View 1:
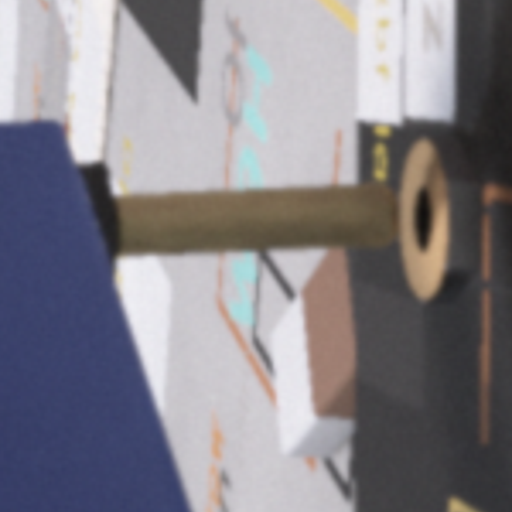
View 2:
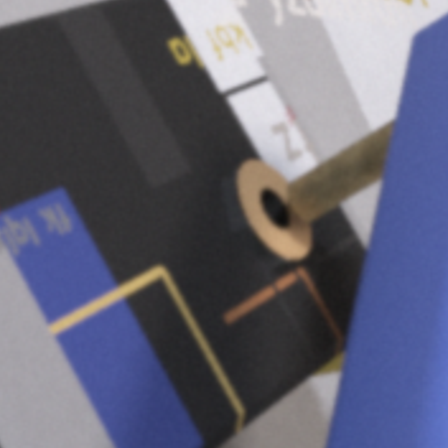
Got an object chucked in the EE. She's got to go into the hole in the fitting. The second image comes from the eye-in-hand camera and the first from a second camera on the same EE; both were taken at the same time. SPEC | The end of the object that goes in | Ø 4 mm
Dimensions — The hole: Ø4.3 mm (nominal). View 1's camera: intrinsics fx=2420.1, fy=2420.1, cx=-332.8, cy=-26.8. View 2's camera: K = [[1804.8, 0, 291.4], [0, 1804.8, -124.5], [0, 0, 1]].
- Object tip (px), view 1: [392, 214]
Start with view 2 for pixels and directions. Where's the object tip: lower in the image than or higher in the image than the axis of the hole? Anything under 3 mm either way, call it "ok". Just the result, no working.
ok
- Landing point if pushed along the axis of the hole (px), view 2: [279, 213]
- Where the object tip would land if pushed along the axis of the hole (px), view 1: [426, 214]
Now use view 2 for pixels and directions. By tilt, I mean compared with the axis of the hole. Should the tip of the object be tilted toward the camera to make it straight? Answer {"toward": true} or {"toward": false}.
{"toward": true}
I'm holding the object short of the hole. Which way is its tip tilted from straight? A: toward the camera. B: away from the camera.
B
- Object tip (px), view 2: [297, 203]
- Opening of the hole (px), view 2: [274, 209]
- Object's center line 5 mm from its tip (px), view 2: [337, 179]
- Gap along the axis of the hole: 2.1 mm
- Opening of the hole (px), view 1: [423, 219]
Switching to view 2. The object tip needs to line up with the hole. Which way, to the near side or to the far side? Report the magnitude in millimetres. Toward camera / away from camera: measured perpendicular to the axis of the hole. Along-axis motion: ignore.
Near side, 0.3 mm
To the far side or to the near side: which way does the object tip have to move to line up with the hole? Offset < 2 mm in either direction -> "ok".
ok
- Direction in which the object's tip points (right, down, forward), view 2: [-0.72, 0.52, 0.46]
